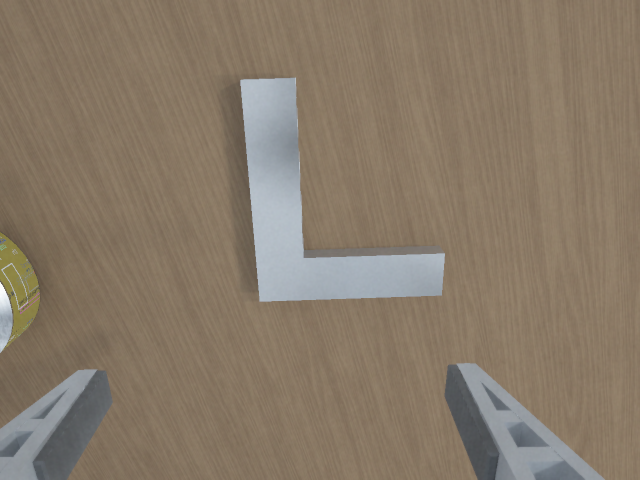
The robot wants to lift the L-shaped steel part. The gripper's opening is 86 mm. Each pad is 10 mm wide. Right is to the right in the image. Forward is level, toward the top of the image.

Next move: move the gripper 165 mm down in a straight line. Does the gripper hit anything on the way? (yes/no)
yes
